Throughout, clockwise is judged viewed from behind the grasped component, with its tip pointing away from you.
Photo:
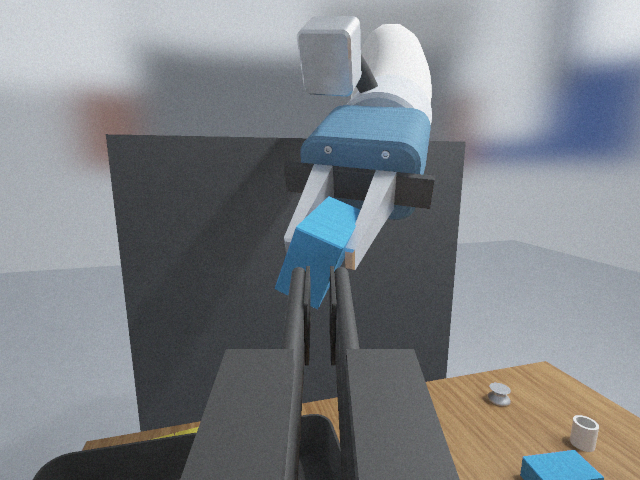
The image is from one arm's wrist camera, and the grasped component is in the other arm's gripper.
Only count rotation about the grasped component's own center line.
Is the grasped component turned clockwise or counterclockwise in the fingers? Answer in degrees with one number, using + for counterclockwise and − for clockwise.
17
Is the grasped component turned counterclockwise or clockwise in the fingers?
Counterclockwise
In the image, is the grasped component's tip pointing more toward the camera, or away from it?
Toward
